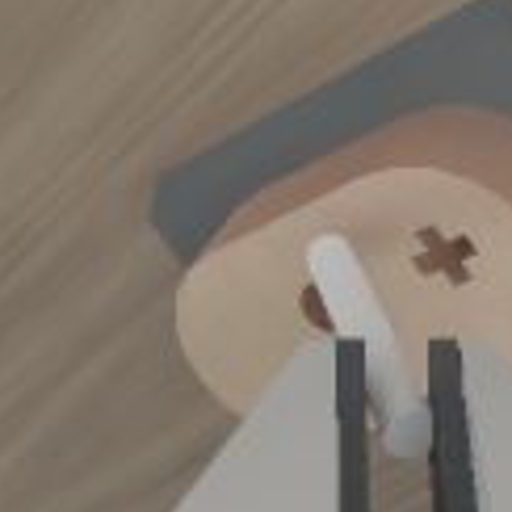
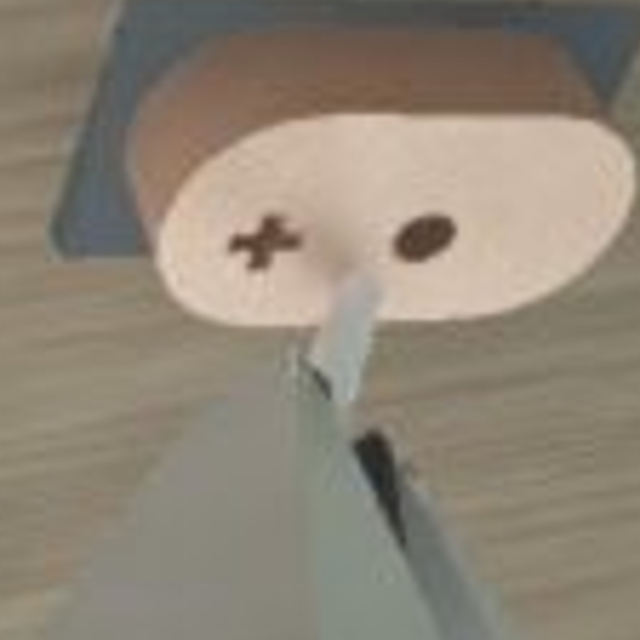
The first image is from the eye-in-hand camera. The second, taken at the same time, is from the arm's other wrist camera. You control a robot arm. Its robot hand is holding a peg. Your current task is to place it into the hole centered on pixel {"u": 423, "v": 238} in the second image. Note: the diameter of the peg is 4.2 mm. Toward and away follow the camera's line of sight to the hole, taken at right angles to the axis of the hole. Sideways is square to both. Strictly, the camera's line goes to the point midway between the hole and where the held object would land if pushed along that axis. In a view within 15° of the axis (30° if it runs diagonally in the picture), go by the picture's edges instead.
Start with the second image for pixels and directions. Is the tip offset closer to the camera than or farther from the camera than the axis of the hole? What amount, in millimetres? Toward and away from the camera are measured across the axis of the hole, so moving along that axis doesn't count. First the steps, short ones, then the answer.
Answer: The second image: tip at [358, 294], hole at [423, 238]
The first image: tip at [329, 255], hole at [328, 307]
Let g be the gap along the axis, d the offset away from the second image's camera, and s the offset to the right in the second image
s ≈ -7.1 mm
In the second image it looks 1.9 mm out along the axis: 0.78 g + 0.63 d + 0.02 s = 1.9
In the first image it looks -2.5 mm across the axis (right is positive): -0.99 d + 0.14 s = -2.5
Solving: g = 1.4 mm, d = 1.5 mm
Answer: 1.5 mm farther

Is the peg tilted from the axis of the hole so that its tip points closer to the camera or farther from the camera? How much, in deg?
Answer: 29° farther

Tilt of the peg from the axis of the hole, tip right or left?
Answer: Right

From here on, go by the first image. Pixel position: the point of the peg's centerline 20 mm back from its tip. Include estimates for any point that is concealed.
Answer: [378, 362]

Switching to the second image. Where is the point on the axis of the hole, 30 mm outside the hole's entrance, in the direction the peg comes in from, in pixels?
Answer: [563, 523]

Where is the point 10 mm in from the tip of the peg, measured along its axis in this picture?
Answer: [339, 352]

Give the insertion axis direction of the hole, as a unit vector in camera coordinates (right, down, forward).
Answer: [-0.27, -0.68, 0.68]

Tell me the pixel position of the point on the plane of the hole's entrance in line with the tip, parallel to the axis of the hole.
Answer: [353, 283]

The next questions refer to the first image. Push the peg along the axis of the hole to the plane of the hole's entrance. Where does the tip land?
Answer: [334, 247]

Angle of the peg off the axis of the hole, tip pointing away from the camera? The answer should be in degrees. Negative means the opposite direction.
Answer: 25

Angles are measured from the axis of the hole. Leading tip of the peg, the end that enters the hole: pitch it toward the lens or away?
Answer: Toward the lens
